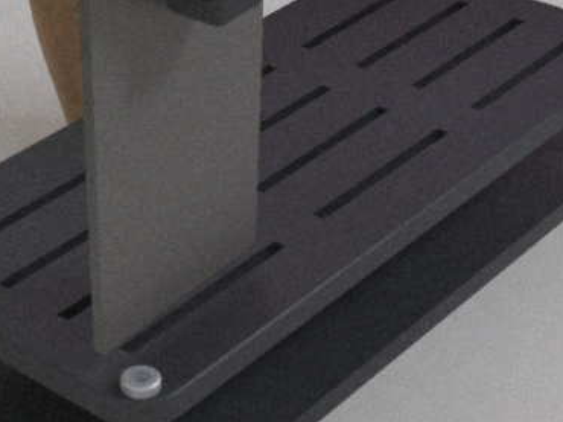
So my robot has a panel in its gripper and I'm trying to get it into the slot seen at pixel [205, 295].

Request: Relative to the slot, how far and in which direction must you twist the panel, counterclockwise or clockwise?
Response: Twist it 2.2° clockwise.

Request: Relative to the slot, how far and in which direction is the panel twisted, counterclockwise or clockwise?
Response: It's twisted 2.2° counterclockwise.

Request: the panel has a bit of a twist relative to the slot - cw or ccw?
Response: ccw

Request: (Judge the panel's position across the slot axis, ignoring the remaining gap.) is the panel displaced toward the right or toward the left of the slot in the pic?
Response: toward the left

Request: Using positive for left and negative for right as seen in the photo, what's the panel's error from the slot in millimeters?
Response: +5 mm

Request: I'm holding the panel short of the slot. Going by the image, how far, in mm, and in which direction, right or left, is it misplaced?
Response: 5 mm, left

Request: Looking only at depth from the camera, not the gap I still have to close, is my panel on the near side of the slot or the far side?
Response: It's on the near side.

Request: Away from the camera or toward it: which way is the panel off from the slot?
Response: toward
